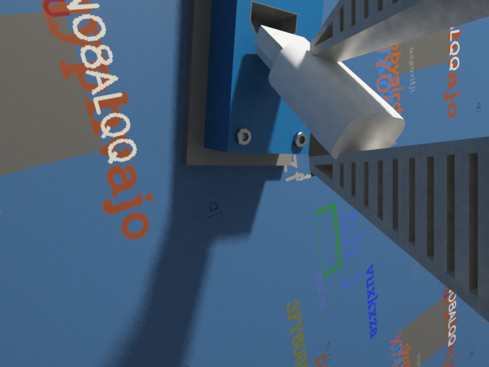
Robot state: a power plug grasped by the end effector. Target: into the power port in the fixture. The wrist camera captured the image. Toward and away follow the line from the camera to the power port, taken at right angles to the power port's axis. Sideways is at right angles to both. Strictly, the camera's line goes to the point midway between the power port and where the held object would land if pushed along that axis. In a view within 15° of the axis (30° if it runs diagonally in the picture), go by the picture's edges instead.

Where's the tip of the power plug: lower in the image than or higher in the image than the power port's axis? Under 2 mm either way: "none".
lower
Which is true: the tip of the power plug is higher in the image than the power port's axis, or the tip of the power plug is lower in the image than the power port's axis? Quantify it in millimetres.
lower, 6 mm
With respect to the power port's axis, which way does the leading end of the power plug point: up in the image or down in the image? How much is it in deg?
up, 31 degrees
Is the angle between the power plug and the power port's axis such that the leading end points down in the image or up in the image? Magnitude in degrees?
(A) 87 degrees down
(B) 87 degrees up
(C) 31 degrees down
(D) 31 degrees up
D
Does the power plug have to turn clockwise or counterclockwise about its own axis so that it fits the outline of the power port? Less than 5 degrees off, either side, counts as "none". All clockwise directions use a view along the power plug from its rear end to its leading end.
none
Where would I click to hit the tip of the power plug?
(276, 44)
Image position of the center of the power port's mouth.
(274, 23)
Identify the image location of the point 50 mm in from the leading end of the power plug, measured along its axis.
(366, 136)
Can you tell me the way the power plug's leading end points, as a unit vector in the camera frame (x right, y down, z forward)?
[-0.40, -0.70, 0.60]
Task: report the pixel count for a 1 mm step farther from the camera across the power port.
2.3
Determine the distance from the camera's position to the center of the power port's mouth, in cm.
13.8 cm
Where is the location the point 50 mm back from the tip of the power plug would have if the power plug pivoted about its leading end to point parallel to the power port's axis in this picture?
(414, 13)
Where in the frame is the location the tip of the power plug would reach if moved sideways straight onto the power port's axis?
(278, 22)
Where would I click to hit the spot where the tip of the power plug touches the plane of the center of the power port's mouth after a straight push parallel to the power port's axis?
(272, 45)
